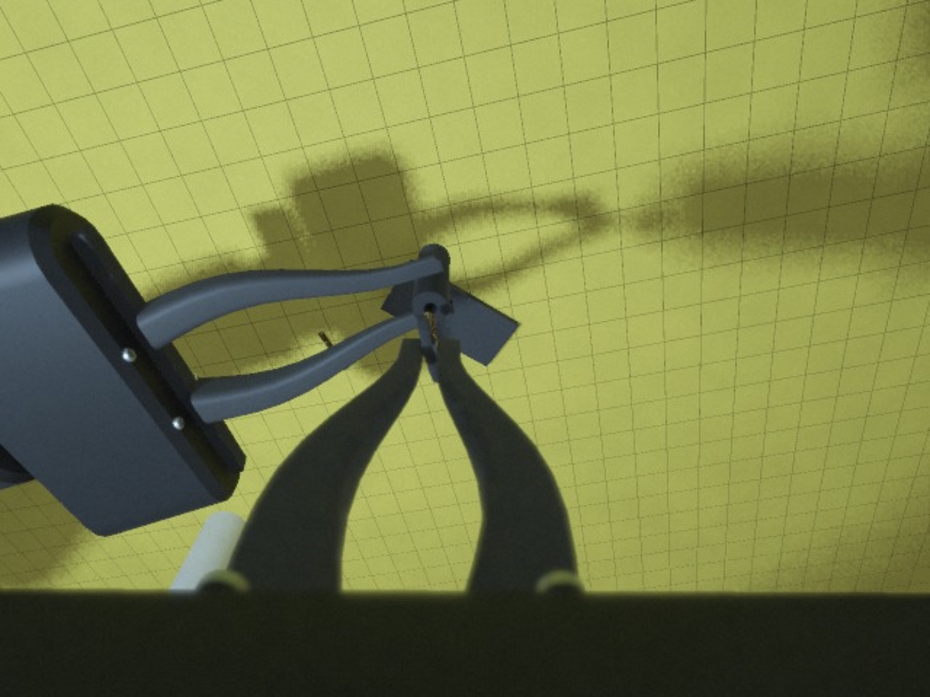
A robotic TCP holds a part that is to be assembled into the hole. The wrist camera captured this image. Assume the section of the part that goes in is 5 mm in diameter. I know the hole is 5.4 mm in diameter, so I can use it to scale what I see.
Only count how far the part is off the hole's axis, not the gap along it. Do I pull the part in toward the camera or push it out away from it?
Push it out away from the camera, 1.8 mm.
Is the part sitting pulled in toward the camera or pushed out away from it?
Pulled in toward the camera, 1.8 mm.
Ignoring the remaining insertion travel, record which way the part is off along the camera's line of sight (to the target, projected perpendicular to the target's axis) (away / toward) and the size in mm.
Toward, 1.8 mm
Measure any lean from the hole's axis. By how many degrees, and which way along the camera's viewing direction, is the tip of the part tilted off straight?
13° away from the camera
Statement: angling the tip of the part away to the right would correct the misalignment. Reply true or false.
true
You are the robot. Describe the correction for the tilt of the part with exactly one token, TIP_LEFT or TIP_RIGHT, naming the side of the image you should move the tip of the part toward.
TIP_RIGHT
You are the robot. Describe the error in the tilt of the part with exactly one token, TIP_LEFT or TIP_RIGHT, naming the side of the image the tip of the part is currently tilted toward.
TIP_LEFT
